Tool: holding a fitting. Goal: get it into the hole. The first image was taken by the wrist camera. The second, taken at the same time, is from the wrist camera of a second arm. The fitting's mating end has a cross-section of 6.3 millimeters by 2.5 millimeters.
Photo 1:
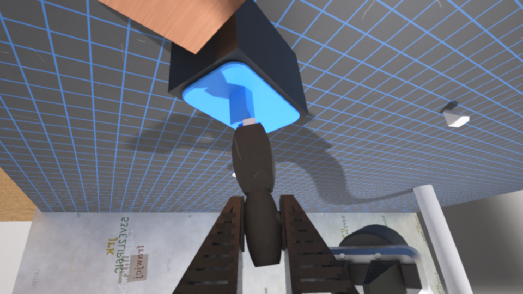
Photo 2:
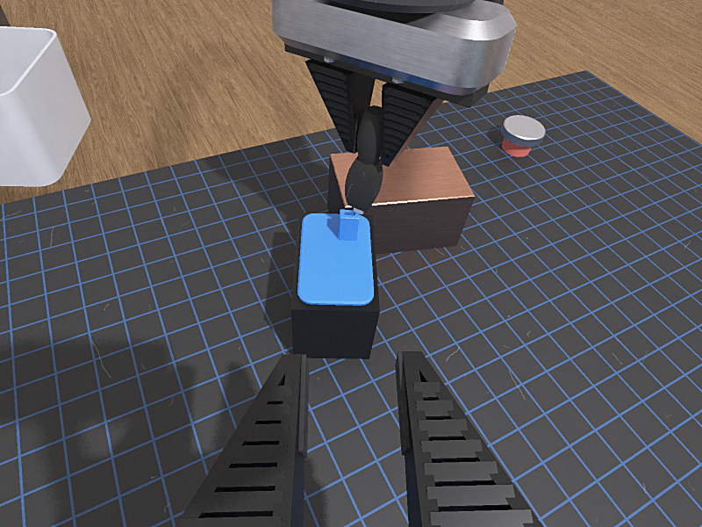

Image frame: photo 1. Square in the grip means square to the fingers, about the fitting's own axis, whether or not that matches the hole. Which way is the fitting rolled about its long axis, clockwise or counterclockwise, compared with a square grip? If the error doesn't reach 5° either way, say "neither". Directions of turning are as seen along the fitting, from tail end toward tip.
counterclockwise
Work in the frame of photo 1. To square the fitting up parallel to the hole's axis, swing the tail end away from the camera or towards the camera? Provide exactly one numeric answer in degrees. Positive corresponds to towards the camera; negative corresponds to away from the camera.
-2
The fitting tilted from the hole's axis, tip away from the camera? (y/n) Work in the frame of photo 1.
yes
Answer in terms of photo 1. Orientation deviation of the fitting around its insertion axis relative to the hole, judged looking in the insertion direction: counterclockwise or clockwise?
clockwise
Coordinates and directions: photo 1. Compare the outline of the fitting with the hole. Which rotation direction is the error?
Clockwise
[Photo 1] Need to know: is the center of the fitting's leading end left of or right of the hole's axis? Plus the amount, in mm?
right, 3.2 mm
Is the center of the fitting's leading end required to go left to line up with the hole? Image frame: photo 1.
yes
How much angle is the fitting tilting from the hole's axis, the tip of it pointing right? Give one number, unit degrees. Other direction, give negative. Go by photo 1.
-2
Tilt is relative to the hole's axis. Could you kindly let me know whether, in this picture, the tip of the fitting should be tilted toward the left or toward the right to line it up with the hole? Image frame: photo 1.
The tip should be tilted toward the right.
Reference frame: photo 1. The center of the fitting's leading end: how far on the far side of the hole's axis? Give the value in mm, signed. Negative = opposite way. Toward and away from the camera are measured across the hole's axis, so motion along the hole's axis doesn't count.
-4.2
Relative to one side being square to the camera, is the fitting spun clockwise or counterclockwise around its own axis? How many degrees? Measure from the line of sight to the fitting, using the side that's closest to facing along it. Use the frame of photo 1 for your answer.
Can't tell exactly from this view: somewhere between 4° counterclockwise and 41° counterclockwise. I'd look again from closer, or from another side.
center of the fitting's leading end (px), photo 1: (249, 119)
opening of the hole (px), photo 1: (242, 124)
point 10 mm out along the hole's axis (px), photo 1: (244, 141)
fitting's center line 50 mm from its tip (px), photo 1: (262, 223)
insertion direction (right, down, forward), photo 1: [-0.10, -0.90, 0.42]
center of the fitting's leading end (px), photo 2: (358, 211)
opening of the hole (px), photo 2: (349, 213)
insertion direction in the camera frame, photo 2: [-0.08, 0.64, 0.77]
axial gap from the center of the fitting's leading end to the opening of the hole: 0.3 mm
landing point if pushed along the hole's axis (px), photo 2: (358, 212)
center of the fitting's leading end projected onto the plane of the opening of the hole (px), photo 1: (248, 119)
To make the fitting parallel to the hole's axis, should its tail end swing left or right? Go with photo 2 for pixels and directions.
left
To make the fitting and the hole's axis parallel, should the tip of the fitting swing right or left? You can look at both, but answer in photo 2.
right
